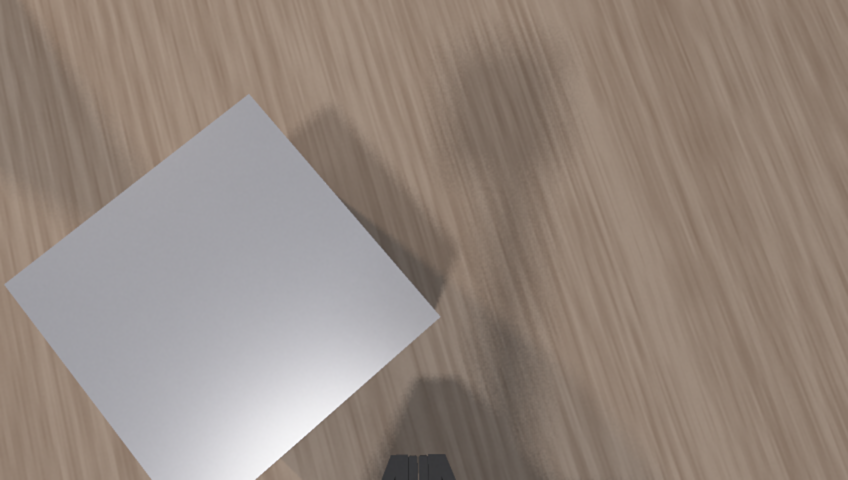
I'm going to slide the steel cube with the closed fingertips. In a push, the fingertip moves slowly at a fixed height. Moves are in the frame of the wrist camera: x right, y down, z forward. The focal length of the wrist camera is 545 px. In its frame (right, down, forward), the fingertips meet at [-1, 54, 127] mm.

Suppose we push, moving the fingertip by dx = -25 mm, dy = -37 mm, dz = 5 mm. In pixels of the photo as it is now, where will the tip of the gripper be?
[316, 307]

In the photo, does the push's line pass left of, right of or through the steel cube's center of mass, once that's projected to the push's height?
Right of it

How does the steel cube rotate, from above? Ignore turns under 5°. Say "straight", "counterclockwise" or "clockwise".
counterclockwise

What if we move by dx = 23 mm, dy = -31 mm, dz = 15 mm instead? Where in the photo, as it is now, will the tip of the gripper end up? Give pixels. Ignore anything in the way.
[507, 328]

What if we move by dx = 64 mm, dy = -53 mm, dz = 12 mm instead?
[670, 240]
